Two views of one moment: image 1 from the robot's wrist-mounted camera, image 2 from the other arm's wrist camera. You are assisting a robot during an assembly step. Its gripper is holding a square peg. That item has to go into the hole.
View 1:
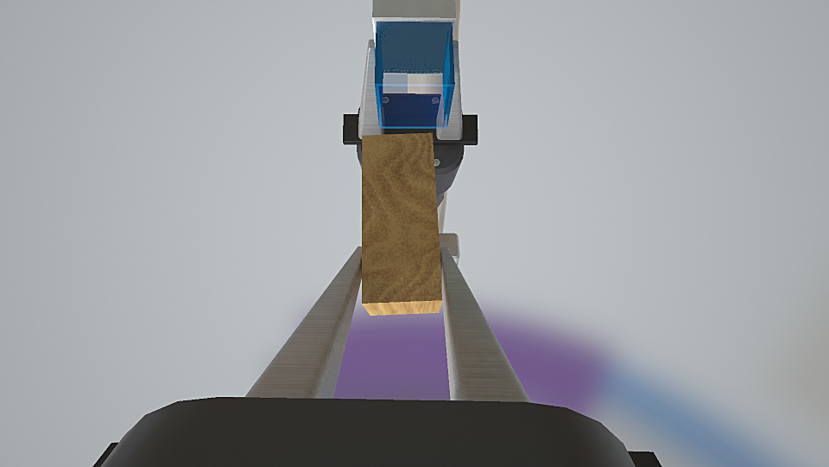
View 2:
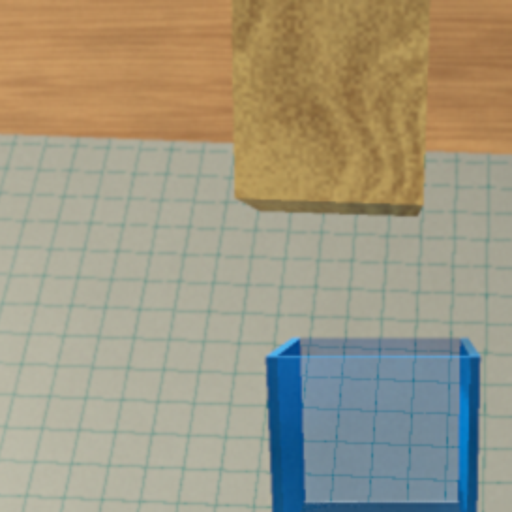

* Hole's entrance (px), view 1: (413, 108)
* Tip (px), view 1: (398, 152)
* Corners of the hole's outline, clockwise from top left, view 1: (378, 86), (450, 86), (444, 126), (382, 126)
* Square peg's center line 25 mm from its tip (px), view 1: (400, 209)
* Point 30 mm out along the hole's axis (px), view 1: (414, 172)
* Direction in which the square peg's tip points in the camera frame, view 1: [-0.04, -0.94, 0.33]
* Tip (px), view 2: (334, 208)
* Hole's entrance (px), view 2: (377, 346)
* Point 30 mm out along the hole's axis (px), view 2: (375, 146)
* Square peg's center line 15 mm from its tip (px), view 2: (335, 103)
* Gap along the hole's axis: 21.0 mm
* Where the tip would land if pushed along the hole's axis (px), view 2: (337, 346)
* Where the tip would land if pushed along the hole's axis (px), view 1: (398, 108)

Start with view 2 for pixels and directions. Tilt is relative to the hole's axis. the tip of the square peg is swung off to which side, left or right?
left

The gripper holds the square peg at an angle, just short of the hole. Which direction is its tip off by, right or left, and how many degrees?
Left, 2 degrees

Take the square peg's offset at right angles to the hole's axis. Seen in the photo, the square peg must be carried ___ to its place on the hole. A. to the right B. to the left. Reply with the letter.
A

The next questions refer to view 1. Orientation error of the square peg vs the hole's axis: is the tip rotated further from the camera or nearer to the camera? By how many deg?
1° further
